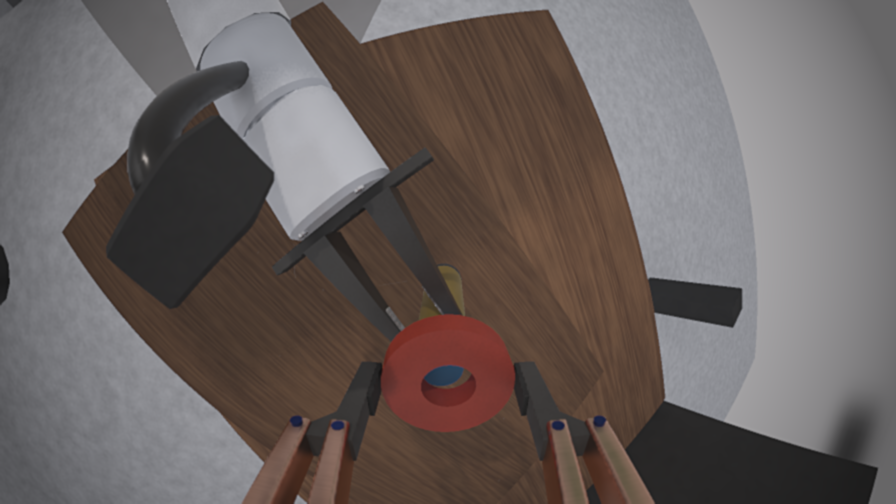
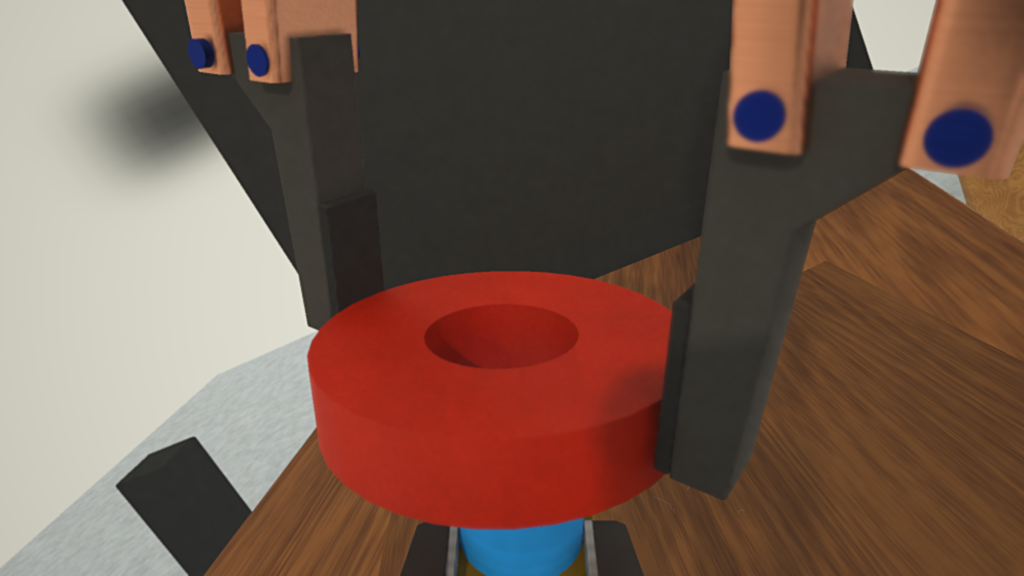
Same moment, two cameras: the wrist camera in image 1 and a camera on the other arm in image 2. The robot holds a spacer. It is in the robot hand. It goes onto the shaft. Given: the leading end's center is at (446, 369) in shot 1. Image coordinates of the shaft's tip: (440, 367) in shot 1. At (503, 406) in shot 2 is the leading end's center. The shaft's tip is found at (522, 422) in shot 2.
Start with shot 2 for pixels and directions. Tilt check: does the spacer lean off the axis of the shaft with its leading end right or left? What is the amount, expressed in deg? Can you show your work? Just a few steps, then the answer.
Leading end at (503, 406)
10 mm back along its center line: (501, 350)
If it were straight, that would be at (502, 352)
The difference has a component of 1.1 px left
At about 6.52 px/mm, that's 1.1 / 6.52 = 0.2 mm
Its back end leans asin(0.2 / 10) = 1° that way, so its leading end points right
So: 1° right
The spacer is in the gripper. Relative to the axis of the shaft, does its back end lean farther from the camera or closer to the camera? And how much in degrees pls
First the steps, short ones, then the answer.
Leading end at (503, 406)
10 mm back along its center line: (501, 350)
If it were straight, that would be at (502, 352)
The difference has a component of 2.7 px farther from the camera
At about 3.35 px/mm, that's 2.7 / 3.35 = 0.8 mm
Its back end leans asin(0.8 / 10) = 5° that way, so its leading end points closer to the camera
So: 5° farther
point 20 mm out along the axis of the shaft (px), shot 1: (439, 394)
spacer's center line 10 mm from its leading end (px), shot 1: (448, 382)
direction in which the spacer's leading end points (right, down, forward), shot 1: [-0.06, -0.30, 0.95]
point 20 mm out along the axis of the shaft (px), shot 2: (522, 311)
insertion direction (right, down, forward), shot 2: [0.00, 0.90, 0.43]
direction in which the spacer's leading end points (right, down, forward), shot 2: [0.02, 0.94, 0.35]
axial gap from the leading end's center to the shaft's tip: 2.5 mm
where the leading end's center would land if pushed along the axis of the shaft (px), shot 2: (503, 419)
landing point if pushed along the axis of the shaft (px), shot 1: (446, 366)
